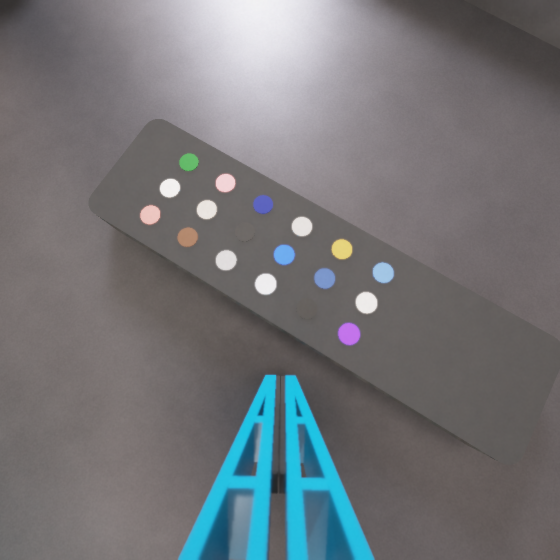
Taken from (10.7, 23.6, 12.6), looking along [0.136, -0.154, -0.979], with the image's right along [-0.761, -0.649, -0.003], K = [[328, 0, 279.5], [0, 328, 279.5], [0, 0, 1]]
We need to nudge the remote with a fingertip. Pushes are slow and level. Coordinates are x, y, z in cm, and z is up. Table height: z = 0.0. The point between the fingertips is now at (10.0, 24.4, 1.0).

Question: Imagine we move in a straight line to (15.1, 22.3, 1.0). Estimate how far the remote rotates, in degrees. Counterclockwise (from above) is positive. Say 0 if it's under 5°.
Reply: -11
